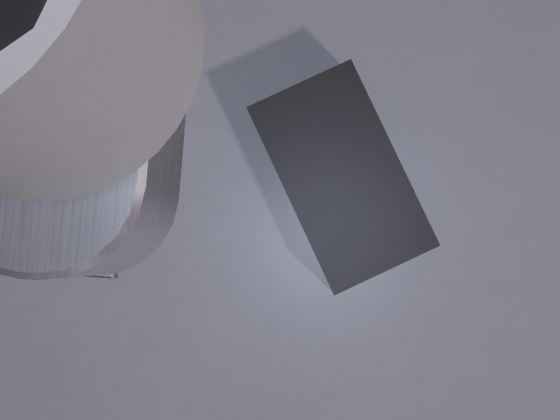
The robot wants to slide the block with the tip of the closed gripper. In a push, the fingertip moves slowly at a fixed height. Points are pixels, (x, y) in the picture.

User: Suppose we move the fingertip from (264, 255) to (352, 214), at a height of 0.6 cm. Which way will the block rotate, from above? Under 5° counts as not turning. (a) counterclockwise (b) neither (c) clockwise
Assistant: a

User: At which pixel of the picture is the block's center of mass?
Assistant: (341, 178)

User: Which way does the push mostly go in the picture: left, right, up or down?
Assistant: right
